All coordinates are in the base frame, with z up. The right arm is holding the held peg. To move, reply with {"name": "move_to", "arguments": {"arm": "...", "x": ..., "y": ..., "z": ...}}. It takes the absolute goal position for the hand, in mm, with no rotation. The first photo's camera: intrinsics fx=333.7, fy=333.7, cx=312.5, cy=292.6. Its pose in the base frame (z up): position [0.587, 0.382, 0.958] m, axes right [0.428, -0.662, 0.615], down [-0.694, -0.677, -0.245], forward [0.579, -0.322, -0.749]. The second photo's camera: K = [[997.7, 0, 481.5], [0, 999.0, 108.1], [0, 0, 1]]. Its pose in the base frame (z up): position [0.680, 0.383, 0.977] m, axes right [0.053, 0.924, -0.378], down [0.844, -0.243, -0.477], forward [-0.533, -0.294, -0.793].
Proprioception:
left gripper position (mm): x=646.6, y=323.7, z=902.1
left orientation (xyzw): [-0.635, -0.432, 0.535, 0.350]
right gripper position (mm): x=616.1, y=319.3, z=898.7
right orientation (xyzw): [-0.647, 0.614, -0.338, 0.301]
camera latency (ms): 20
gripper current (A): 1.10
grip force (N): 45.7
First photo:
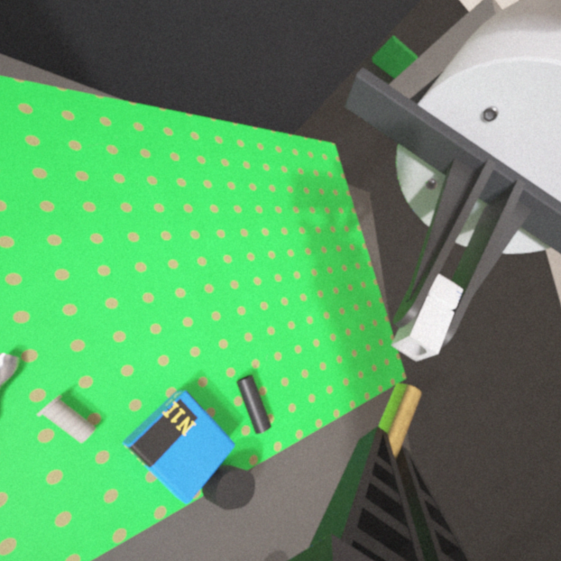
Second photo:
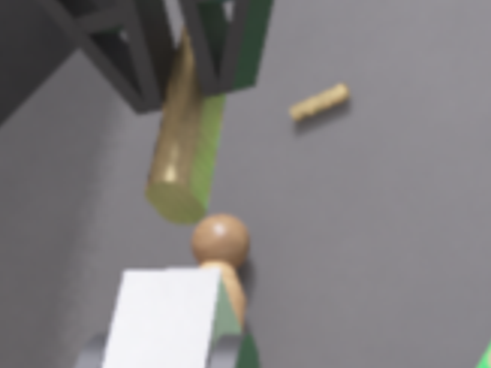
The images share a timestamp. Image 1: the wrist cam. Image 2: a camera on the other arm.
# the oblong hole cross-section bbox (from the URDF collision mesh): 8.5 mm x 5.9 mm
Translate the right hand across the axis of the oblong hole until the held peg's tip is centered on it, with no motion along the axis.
{"name": "move_to", "arguments": {"arm": "right", "x": 616.4, "y": 321.1, "z": 896.5}}
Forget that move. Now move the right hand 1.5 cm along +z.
{"name": "move_to", "arguments": {"arm": "right", "x": 616.1, "y": 319.3, "z": 913.7}}
